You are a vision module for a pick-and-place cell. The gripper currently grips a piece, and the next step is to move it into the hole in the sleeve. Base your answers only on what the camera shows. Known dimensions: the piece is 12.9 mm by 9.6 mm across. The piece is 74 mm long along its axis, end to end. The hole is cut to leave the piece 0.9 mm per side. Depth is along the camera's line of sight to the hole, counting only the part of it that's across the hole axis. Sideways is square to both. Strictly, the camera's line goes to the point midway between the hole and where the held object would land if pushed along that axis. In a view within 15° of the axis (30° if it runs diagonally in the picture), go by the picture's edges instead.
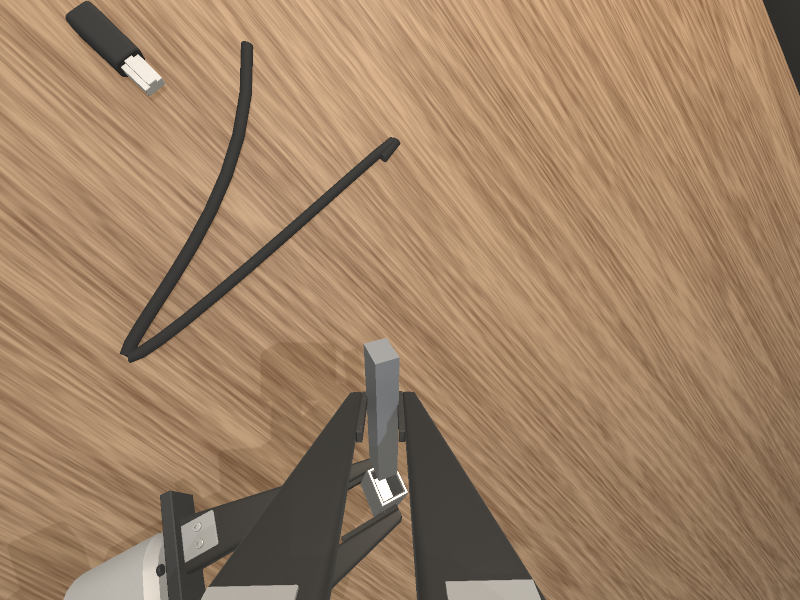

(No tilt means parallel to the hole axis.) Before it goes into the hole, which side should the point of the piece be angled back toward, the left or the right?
It should be angled back toward the left.
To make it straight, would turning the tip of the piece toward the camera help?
No
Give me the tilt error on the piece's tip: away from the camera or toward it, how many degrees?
Toward the camera, 6°
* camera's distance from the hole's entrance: 20.0 cm
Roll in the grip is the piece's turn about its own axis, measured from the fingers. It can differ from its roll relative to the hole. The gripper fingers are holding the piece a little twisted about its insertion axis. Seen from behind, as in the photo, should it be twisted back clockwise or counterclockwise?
Clockwise
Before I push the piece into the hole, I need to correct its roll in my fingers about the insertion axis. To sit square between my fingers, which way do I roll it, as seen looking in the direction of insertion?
Clockwise
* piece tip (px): (383, 465)
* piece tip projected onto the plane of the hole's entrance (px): (378, 473)
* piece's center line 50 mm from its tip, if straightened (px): (407, 422)
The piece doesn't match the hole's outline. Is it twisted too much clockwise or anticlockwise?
clockwise
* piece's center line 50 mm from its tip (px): (381, 394)
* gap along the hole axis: 11 mm
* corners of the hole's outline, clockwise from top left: (371, 472), (391, 462), (403, 490), (384, 501)
